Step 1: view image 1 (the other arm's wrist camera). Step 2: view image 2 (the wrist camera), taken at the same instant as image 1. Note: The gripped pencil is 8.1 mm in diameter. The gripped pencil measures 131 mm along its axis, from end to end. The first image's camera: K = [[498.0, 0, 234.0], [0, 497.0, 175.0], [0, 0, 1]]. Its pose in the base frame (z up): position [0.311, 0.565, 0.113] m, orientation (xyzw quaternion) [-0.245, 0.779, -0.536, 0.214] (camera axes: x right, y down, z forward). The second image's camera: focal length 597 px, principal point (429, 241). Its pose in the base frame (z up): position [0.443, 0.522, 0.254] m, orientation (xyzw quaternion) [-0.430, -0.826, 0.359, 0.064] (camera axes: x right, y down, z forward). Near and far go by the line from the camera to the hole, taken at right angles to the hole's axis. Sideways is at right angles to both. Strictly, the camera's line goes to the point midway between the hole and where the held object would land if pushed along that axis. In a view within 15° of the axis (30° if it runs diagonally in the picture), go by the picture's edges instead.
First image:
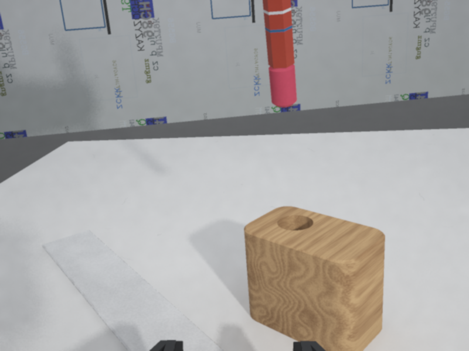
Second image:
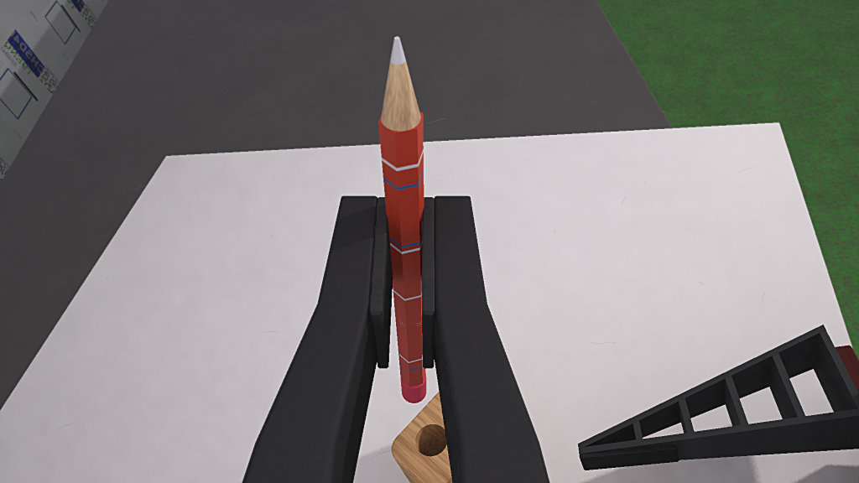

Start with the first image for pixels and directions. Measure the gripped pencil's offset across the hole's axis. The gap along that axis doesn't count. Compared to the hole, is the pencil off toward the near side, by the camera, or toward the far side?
Toward the near side, 3.4 mm.

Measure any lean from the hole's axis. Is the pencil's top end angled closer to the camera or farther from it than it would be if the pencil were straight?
It's angled closer to the camera.

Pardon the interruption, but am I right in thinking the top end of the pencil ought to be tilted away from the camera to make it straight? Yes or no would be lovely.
Yes
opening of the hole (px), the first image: (295, 222)
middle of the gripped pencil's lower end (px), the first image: (284, 103)
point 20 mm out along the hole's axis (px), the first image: (293, 169)
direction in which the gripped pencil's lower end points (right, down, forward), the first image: [0.12, 0.85, 0.52]
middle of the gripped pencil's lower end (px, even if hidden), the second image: (414, 392)
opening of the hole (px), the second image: (431, 439)
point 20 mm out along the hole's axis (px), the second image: (420, 417)
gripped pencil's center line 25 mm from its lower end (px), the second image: (412, 357)
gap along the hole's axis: 43.8 mm
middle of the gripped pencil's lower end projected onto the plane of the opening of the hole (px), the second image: (439, 445)
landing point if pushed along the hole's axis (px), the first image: (289, 226)

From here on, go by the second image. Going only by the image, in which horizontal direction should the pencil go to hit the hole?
Leftward

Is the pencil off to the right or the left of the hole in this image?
The right
